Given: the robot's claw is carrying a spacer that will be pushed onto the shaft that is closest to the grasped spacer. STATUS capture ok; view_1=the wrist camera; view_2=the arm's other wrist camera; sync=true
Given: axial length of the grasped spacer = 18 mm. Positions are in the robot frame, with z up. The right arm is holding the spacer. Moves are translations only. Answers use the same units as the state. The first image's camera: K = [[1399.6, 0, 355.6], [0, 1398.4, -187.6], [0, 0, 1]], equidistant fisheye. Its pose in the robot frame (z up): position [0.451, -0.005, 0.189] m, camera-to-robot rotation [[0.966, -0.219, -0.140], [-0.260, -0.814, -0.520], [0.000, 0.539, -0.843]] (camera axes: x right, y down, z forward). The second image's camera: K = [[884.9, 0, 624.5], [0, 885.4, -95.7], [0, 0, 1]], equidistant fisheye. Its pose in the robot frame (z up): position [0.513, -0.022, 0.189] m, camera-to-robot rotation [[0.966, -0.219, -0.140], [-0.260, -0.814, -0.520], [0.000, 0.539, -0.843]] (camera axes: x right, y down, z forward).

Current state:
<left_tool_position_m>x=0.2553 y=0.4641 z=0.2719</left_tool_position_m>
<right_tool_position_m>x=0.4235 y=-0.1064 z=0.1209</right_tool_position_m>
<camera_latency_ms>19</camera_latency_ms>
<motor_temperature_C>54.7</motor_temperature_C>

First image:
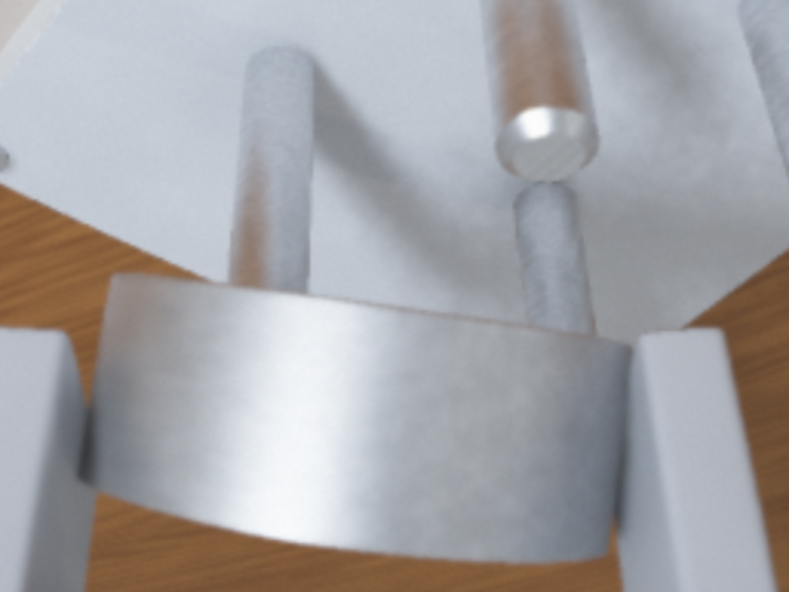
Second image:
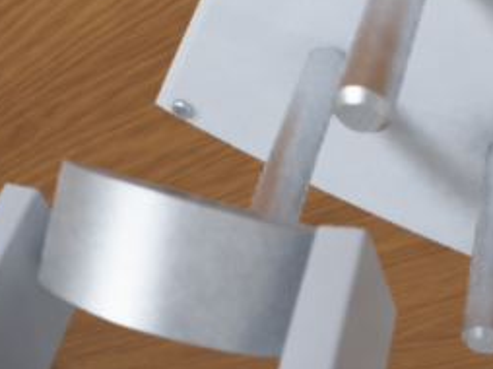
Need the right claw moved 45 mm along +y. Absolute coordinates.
x=0.4235 y=-0.0614 z=0.1209
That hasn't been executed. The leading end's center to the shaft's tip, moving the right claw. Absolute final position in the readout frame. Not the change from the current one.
x=0.4403 y=-0.1153 z=0.0973
